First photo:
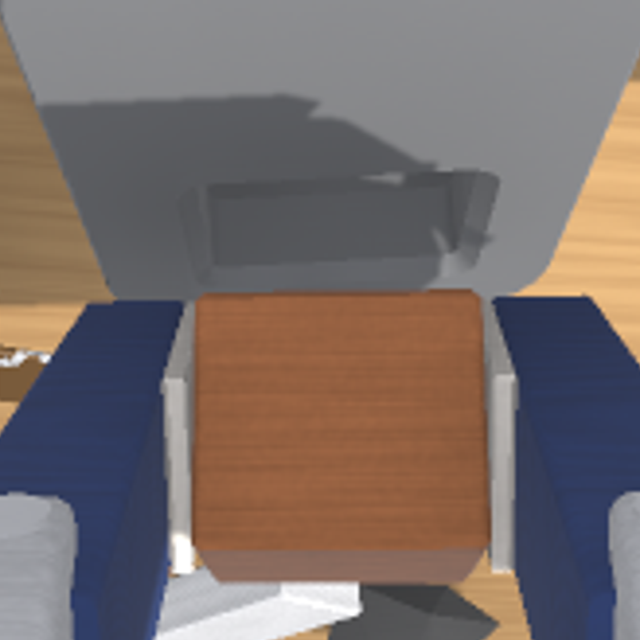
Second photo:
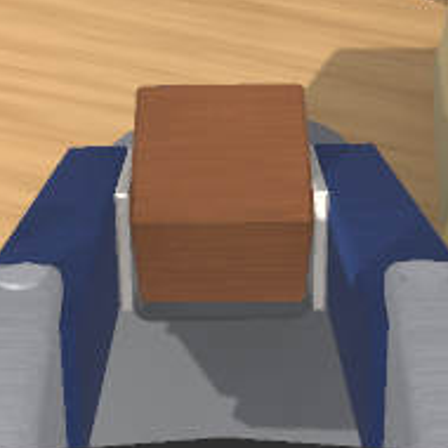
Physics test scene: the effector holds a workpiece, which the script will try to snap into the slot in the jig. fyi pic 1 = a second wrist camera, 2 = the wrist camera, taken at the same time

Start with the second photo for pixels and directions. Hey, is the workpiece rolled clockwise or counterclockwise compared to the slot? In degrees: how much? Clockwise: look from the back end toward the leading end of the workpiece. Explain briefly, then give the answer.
Across its leading end, its midline runs from (147, 235) to (296, 234)
Matched to the slot, that would run from (147, 234) to (296, 235)
So it's rolled about 1° counterclockwise
Answer: counterclockwise, 1°
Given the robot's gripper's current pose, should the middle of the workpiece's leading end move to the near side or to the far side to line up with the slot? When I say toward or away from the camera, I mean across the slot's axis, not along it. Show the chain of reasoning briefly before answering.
The second photo: leading end at (221, 235), slot at (221, 241)
The first photo: leading end at (338, 327), slot at (337, 234)
Let g be the gap along the axis, d the offset away from the second photo's camera, and s the offset to the right in the second photo
s ≈ 0.1 mm
In the second photo it looks 1.0 mm out along the axis: 0.54 g + 0.84 d = 1.0
In the first photo it looks 7.9 mm out along the axis: 0.94 g + 0.35 d + 0.02 s = 7.9
Solving: g = 10.5 mm, d = -5.5 mm
Answer: far side
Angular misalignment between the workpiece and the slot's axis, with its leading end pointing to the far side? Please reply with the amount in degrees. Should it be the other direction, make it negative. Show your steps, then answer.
If it were straight, the workpiece would be seen about 33° from end-on
It's seen about 34° from end-on
Its back end leans 34 - 33 = 1° to the far side, so its leading end points to the near side
Answer: -1
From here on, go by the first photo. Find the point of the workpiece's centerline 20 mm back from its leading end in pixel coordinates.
(341, 564)
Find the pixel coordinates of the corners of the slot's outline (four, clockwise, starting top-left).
(195, 193), (482, 176), (458, 270), (213, 284)
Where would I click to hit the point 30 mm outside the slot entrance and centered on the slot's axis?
(359, 567)
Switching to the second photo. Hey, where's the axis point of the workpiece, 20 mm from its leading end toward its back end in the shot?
(220, 147)
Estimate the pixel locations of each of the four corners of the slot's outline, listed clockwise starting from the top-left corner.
(149, 181), (295, 177), (302, 308), (141, 311)
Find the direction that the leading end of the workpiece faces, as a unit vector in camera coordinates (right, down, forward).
[0.03, 0.64, 0.77]
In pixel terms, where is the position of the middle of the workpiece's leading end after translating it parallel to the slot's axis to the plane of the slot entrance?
(225, 272)
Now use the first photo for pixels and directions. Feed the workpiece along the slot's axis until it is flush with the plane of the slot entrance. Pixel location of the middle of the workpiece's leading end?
(330, 213)
